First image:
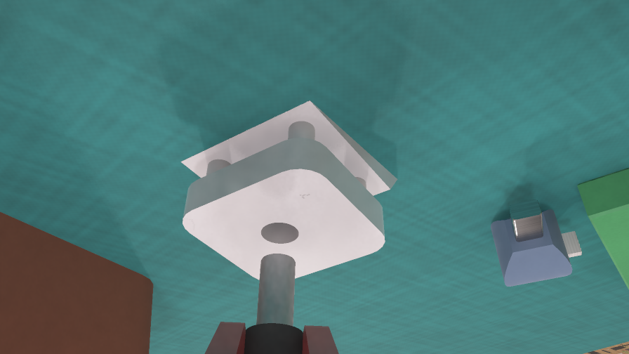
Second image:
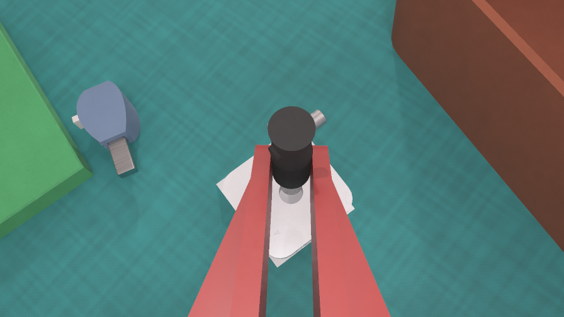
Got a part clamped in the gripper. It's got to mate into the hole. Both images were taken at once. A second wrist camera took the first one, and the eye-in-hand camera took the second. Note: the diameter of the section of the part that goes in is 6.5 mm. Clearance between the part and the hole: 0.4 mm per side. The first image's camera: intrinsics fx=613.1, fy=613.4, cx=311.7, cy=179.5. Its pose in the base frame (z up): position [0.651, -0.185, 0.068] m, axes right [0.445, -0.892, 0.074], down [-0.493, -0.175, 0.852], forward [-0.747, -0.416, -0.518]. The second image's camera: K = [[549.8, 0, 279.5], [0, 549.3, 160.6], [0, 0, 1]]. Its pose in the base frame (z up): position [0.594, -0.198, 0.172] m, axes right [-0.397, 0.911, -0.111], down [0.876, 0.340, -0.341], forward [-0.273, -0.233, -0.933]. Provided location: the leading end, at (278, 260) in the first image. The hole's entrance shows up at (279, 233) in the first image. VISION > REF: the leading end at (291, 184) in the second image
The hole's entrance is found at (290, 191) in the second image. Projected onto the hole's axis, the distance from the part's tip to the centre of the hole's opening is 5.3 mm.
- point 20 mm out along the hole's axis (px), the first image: (274, 331)
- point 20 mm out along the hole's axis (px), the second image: (291, 179)
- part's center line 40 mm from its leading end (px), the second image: (291, 135)
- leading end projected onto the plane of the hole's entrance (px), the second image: (291, 187)
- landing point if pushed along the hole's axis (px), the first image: (279, 237)
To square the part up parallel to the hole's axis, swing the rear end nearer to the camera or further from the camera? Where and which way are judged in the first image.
nearer
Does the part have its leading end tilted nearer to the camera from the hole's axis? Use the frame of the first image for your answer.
yes
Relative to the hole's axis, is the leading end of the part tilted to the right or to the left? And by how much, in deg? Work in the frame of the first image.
0 degrees
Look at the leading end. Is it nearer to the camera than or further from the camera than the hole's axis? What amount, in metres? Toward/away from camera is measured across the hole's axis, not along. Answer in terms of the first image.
further, 0.001 m
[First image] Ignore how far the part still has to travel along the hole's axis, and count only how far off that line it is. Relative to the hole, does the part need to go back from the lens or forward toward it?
Forward toward the lens, 1 mm.
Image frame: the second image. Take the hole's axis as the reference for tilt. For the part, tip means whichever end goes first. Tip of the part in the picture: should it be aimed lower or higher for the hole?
higher
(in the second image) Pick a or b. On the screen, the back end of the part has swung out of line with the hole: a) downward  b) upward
b
